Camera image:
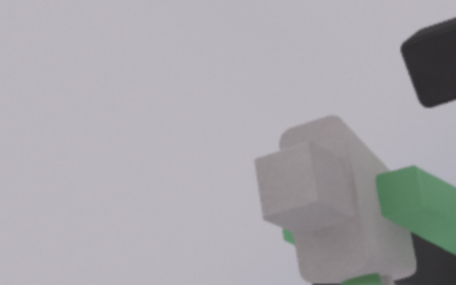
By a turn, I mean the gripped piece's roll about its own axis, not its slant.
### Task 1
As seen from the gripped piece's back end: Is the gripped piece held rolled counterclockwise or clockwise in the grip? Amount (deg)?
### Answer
3° clockwise
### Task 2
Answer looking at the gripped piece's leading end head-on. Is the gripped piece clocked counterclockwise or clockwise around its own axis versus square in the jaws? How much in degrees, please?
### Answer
3° counterclockwise
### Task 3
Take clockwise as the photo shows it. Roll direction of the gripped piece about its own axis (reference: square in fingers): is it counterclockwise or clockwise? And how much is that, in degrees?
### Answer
3° counterclockwise
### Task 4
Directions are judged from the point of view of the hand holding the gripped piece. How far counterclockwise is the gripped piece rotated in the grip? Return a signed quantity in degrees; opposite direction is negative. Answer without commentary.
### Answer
-3
